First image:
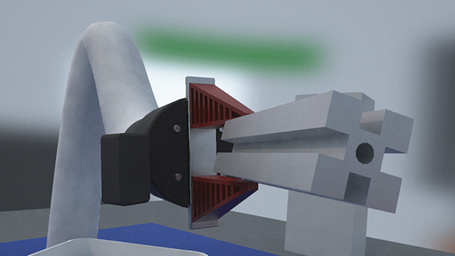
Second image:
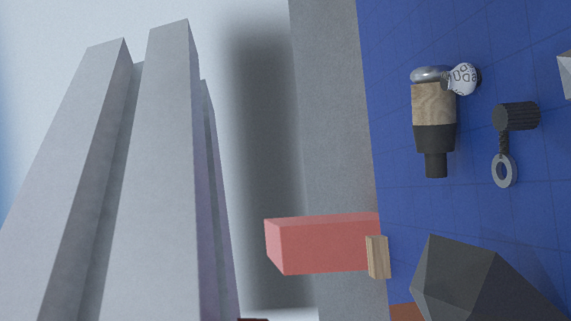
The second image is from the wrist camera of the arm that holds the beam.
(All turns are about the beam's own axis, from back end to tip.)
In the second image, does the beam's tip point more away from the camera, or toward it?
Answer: away
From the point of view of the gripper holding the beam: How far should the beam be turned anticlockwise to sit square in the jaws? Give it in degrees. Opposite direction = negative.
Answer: -16.4
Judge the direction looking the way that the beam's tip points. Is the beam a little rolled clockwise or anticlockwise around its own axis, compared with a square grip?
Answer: anticlockwise
